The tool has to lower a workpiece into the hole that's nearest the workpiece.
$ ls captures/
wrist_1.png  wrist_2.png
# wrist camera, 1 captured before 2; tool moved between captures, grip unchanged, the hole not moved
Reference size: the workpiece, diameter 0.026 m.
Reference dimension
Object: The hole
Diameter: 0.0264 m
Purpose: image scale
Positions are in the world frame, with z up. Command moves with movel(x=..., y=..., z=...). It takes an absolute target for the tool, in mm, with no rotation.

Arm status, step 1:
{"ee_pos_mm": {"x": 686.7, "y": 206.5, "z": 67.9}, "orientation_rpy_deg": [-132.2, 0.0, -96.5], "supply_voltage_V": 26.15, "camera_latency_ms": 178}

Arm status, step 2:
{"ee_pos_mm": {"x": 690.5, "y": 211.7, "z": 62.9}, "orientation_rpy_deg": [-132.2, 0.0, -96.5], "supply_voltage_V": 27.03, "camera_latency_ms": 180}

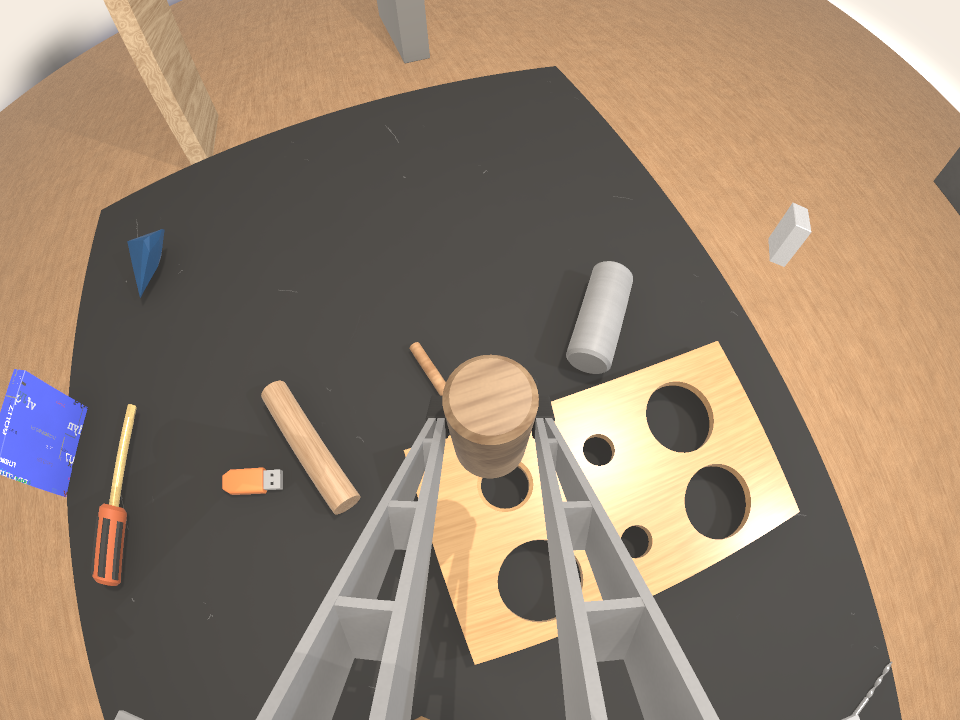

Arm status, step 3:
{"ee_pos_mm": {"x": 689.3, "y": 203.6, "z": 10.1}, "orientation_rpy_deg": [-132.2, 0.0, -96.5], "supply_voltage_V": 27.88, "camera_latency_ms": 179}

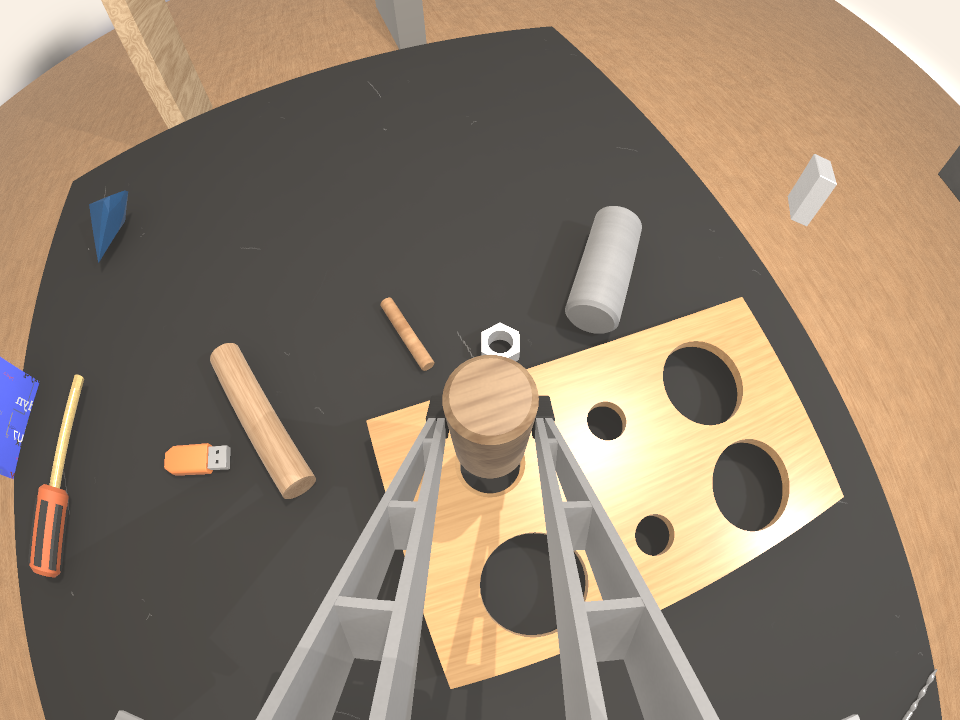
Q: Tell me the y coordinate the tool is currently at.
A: 203.6

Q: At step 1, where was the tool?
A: {"x": 686.7, "y": 206.5, "z": 67.9}

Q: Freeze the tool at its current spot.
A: movel(x=689.3, y=203.6, z=10.1)
